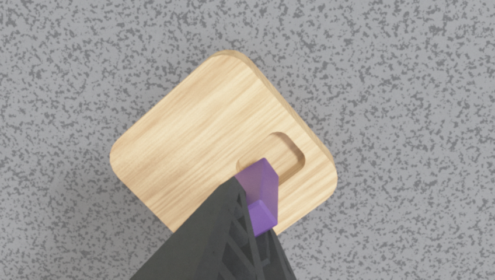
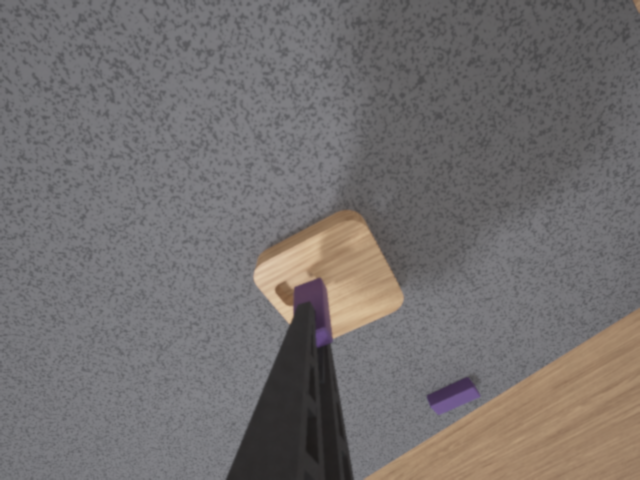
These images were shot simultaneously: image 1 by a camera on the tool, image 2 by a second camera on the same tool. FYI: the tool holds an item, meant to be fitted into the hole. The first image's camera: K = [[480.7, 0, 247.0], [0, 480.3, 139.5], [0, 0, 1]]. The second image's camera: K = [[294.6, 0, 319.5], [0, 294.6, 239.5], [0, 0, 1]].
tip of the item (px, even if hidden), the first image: (254, 176)
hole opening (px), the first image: (270, 163)
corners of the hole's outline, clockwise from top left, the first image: (230, 165), (279, 126), (311, 162), (261, 199)
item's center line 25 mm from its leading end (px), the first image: (249, 211)
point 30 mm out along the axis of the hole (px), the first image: (267, 204)
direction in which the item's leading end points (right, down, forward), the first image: [0.07, -0.32, 0.94]
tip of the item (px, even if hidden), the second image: (310, 287)
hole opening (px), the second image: (298, 289)
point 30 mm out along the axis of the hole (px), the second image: (298, 335)
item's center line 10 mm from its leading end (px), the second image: (311, 301)
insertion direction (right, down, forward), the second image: [-0.06, -0.49, 0.87]
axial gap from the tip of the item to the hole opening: 0.22 cm
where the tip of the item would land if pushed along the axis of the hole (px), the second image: (310, 284)
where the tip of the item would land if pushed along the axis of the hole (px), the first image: (254, 174)

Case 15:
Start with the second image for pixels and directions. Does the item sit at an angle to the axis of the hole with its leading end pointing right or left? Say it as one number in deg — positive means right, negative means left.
0

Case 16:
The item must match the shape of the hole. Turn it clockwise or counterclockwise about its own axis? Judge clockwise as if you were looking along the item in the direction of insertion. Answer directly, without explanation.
counterclockwise

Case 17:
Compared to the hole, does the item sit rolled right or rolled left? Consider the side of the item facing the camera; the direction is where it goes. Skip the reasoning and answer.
right

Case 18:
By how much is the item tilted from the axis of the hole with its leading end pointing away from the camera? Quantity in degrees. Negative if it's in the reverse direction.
0

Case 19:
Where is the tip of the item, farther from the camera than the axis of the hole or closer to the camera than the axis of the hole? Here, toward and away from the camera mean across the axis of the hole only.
closer

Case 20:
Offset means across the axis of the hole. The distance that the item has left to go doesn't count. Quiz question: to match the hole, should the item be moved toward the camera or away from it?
Away from it

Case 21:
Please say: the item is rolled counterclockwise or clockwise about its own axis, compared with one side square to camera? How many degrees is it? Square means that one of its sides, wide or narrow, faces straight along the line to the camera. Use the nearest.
counterclockwise, 22 degrees

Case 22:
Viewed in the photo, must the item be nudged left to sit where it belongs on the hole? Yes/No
Yes

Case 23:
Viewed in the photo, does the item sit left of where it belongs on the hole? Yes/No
No
